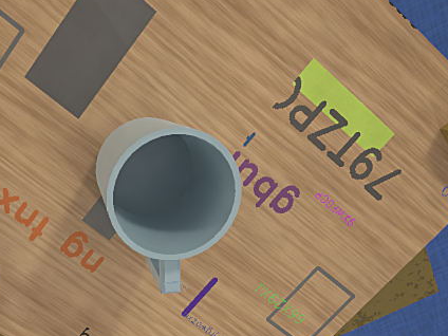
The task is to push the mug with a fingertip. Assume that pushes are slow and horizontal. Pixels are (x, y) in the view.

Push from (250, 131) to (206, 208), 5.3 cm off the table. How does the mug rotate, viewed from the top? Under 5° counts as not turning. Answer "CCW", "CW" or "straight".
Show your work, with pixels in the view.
In the view, it goes mostly down.
The center of mass is at (156, 188). Projected to the push's height, it's at (159, 192).
The push's line passes right of the center of mass.
Pushing down, right of the center of mass, turns it clockwise.
Answer: CW
